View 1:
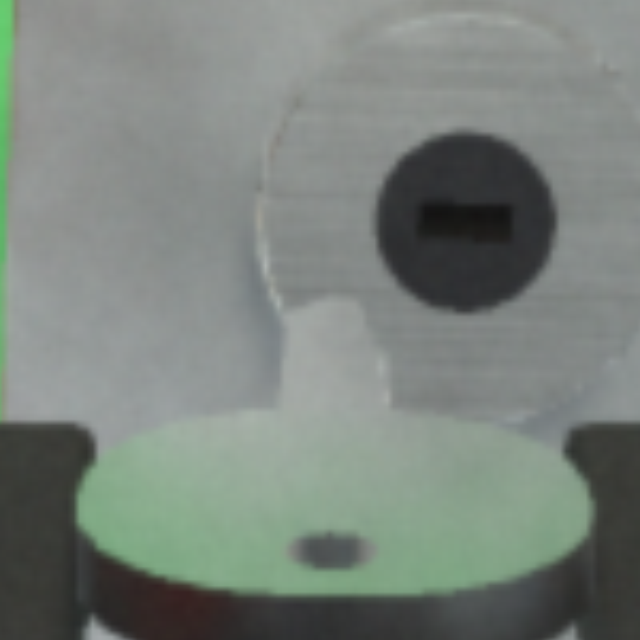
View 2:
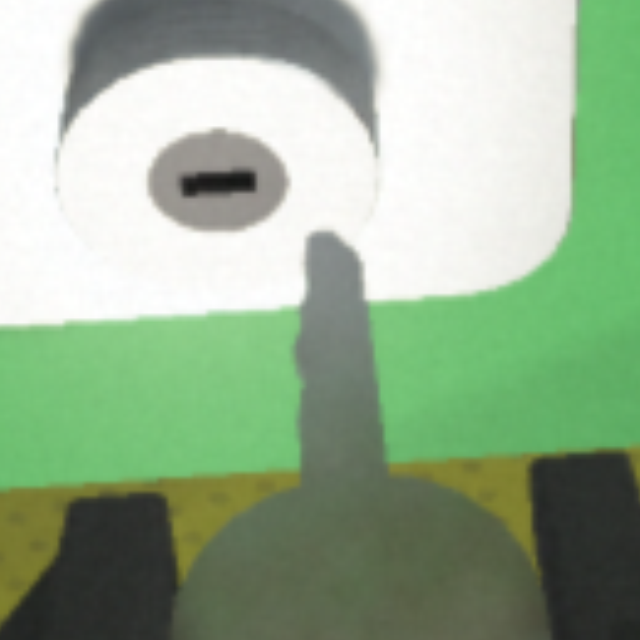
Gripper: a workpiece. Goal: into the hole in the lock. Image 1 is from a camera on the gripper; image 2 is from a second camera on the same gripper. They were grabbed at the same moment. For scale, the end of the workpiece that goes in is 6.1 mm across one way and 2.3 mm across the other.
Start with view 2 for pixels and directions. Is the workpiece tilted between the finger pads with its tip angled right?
no
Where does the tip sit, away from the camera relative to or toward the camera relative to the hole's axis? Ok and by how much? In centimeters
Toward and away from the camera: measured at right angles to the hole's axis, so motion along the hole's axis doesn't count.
0.39 cm toward
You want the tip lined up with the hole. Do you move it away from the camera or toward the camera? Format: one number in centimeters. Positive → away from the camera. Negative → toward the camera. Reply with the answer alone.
0.39
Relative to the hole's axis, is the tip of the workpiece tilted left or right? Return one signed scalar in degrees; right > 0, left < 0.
-2
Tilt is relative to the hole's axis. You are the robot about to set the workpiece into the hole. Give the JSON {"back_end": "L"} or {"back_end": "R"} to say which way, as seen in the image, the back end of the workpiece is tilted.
{"back_end": "R"}
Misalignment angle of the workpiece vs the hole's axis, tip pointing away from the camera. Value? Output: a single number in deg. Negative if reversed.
-2
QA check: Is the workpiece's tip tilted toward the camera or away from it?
The tip is tilted 2° toward the camera.
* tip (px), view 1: [339, 317]
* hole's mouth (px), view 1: [465, 222]
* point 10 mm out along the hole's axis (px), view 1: [479, 266]
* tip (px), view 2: [321, 239]
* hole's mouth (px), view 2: [218, 182]
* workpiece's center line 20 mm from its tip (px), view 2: [342, 462]
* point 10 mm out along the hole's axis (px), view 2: [215, 271]
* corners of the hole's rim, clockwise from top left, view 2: [178, 174], [254, 169], [256, 190], [182, 196]
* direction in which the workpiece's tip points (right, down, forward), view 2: [-0.07, -0.59, 0.81]
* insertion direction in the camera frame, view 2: [-0.03, -0.56, 0.83]
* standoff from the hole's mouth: 1.05 cm
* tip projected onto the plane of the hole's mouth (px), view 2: [316, 146]
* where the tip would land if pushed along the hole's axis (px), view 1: [335, 266]
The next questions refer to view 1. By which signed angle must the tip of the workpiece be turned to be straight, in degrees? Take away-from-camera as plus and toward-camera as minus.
-3°
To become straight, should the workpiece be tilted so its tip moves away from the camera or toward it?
It should be tilted so its tip moves toward the camera.
